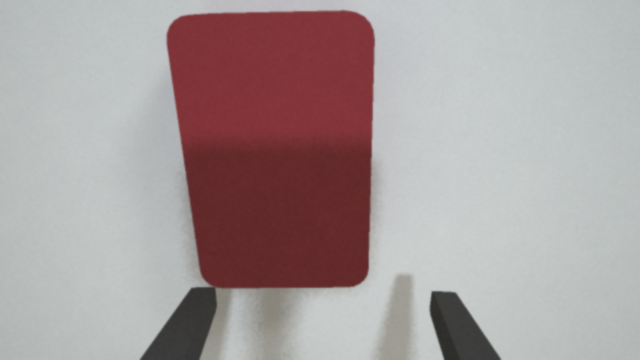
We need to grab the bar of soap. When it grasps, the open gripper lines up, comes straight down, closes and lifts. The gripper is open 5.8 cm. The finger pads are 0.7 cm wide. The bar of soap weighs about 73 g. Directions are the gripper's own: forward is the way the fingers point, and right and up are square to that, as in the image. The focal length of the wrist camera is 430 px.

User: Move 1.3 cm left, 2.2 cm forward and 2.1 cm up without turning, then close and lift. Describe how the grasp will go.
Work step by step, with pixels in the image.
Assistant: Open fingertips: (186, 192) and (379, 195)
Their height above the table: 1.4 cm
Way in: clear.
The fingers overlap it by 0.9 cm from their tips.
Width at the pads: 5.0 cm
Once gripped, the pads press on it head-on.
Weight: about 73 g
Center of mass: (281, 154), 1.2 cm horizontally from the middle of where it's gripped
The pads can hold that.
Answer: It's held firmly, and lifts cleanly.

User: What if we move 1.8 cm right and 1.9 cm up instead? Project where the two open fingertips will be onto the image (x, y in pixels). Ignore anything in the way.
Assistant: (279, 234) and (508, 238)
